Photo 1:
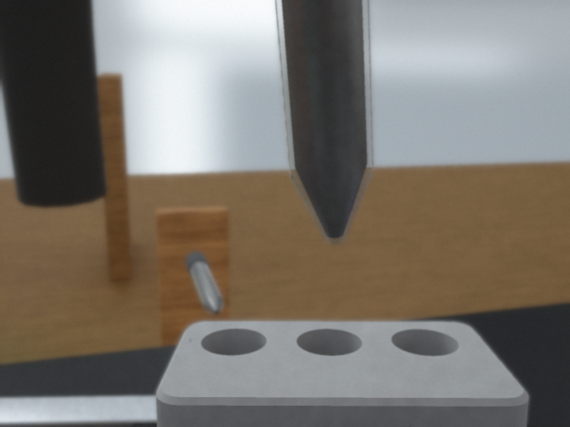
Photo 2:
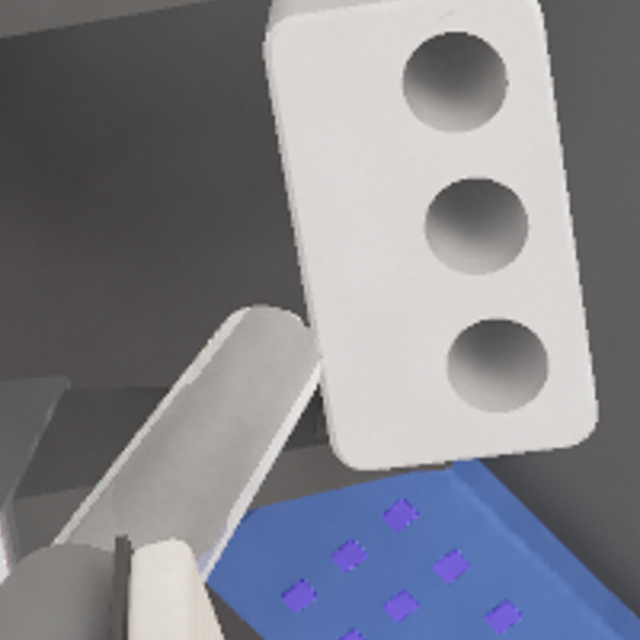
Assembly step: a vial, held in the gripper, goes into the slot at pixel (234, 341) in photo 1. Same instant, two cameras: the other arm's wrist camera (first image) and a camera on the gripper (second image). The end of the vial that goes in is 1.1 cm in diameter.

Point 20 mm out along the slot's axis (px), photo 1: (232, 233)
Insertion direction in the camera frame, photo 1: [0.00, 0.98, 0.18]

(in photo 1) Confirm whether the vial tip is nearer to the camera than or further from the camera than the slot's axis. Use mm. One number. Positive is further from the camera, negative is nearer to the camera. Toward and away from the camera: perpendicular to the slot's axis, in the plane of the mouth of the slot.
-20.9
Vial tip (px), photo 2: (289, 325)
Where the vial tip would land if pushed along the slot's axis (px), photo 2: (296, 242)
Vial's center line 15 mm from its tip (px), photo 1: (329, 131)
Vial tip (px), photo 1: (335, 239)

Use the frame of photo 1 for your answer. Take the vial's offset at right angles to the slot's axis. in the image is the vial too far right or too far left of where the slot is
too far right

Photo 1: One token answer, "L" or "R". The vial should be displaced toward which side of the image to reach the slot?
L

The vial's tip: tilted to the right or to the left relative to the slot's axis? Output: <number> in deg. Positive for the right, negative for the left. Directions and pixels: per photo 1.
+5.0
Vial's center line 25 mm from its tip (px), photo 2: (225, 420)
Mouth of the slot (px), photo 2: (454, 82)
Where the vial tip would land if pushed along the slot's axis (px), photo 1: (332, 400)
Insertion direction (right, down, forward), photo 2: [0.08, -0.22, 0.97]

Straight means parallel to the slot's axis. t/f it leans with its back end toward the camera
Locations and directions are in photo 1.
true

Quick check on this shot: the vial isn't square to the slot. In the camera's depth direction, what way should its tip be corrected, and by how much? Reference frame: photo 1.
Toward the camera, 10.6°
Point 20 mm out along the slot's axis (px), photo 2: (465, 137)

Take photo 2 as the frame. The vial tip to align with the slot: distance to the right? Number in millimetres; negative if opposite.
+18.6
